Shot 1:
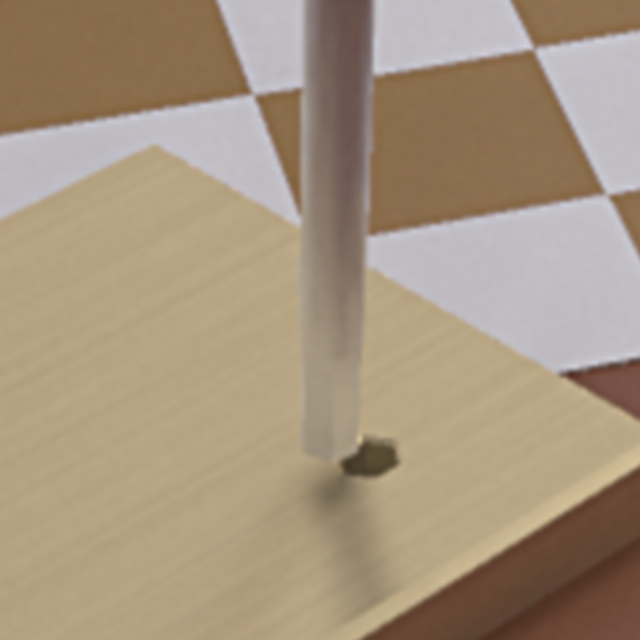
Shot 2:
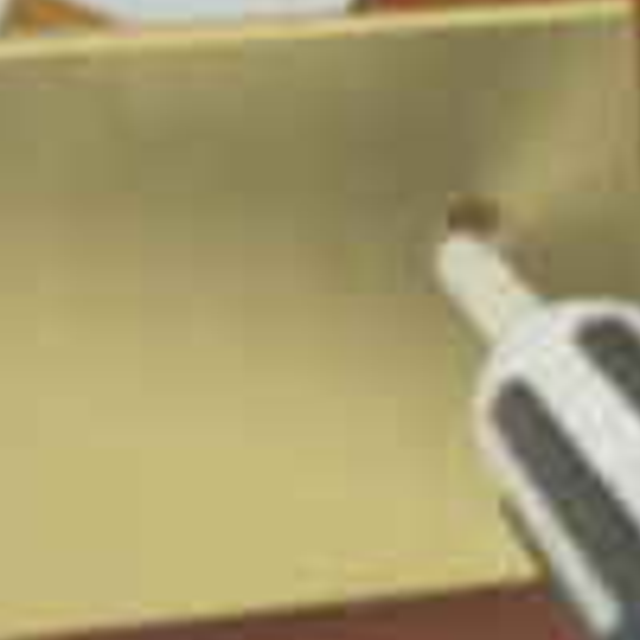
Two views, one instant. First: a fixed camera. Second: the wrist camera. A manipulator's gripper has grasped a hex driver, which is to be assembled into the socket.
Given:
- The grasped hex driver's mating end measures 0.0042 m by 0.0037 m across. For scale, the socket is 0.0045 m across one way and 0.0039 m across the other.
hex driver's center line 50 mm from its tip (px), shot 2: x=610, y=435
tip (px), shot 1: x=329, y=443
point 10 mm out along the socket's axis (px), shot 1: x=351, y=335
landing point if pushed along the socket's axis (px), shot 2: x=462, y=253
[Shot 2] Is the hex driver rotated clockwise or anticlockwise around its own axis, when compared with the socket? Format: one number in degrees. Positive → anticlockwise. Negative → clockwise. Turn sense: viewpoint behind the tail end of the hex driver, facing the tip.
-6
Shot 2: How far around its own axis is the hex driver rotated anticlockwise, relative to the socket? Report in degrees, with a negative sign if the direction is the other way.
-6
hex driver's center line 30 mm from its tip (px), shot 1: x=336, y=101
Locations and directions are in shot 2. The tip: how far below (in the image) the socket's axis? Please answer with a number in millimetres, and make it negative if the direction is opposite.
2.3
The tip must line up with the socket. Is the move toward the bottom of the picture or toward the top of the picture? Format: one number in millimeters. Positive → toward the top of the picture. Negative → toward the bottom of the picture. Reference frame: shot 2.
2.3
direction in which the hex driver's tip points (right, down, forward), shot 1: [-0.17, 0.61, 0.77]
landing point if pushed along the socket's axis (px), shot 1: x=332, y=464
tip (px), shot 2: x=461, y=258
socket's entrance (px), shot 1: x=368, y=456
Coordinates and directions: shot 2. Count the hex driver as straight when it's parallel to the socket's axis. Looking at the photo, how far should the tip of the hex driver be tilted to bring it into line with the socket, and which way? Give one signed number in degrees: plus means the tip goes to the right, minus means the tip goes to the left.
12°
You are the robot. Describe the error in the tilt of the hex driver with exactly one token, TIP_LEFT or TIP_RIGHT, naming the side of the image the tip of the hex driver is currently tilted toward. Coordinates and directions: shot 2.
TIP_LEFT
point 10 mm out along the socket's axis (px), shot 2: x=468, y=251
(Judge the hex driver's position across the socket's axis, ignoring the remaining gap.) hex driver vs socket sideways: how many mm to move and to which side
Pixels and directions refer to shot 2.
1.0 mm, right
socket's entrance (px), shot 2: x=474, y=223
